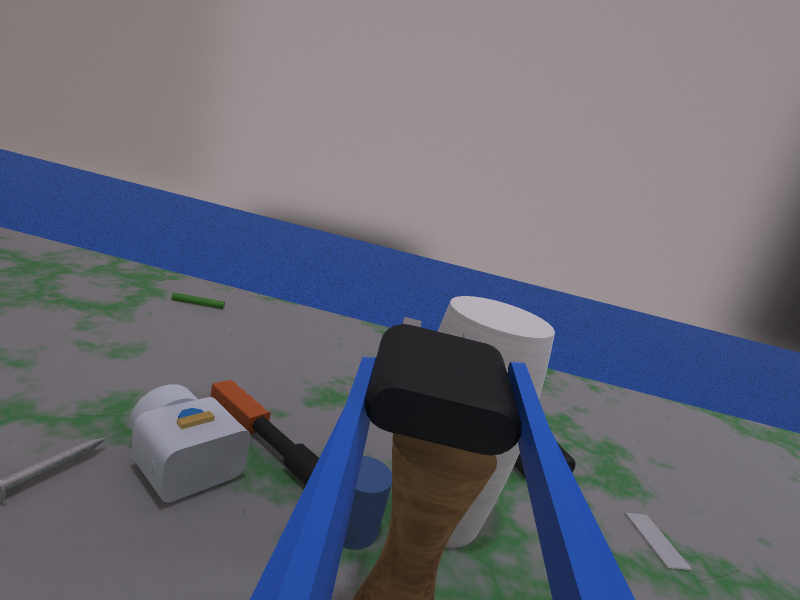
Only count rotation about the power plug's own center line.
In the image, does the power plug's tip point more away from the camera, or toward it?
Away

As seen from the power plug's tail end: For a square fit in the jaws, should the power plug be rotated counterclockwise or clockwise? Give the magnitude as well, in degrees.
13° counterclockwise

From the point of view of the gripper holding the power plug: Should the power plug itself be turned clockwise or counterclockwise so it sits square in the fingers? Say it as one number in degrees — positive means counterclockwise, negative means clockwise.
13
